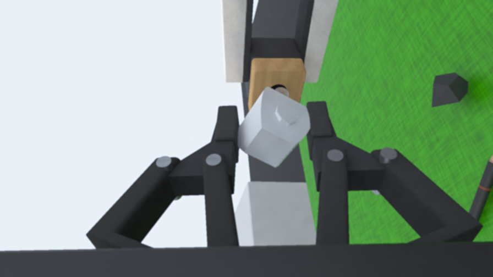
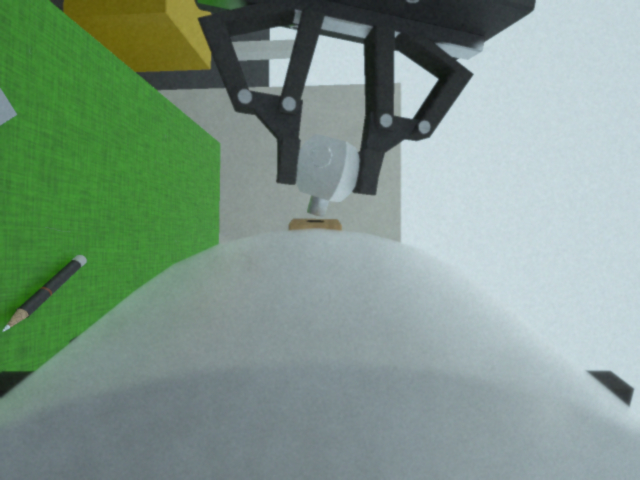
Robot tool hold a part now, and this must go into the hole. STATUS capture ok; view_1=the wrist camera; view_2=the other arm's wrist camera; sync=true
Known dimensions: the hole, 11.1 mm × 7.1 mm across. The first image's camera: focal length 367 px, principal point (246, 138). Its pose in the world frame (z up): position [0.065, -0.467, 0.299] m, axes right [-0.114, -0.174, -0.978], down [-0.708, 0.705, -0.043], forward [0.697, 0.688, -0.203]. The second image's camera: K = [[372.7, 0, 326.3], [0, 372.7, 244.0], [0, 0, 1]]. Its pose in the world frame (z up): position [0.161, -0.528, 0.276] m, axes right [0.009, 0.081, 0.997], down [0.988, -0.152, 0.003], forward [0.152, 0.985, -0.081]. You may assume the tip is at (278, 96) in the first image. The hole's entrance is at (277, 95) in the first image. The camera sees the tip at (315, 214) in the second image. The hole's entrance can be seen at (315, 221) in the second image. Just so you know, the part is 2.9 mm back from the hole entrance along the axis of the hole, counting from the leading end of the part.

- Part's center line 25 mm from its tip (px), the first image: (270, 141)
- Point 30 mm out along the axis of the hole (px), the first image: (290, 152)
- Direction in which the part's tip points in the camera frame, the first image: [0.17, -0.66, 0.73]
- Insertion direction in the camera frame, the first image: [-0.09, -0.71, 0.70]
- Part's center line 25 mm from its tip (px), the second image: (333, 150)
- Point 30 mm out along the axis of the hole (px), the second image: (316, 142)
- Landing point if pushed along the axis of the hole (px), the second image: (315, 221)
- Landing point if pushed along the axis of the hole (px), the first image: (277, 92)
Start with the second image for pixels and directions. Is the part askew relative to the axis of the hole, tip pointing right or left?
Left
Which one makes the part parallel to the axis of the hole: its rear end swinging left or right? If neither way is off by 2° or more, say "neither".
Left
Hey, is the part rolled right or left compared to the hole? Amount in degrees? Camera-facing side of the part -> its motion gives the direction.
Left, 22.9°
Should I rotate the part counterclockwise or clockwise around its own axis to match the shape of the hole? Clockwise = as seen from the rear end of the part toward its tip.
Counterclockwise
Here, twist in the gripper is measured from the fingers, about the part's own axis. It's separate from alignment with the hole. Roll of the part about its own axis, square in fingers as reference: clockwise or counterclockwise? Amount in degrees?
Clockwise, 31.2°
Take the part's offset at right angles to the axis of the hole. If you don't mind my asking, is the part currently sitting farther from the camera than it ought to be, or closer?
closer
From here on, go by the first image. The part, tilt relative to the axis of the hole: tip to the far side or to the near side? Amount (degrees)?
Far side, 6.5°
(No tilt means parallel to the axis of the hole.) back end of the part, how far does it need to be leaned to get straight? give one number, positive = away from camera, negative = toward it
+6.5°
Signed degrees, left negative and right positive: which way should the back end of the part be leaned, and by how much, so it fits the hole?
+13.9°
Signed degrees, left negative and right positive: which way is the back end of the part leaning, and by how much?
-13.9°
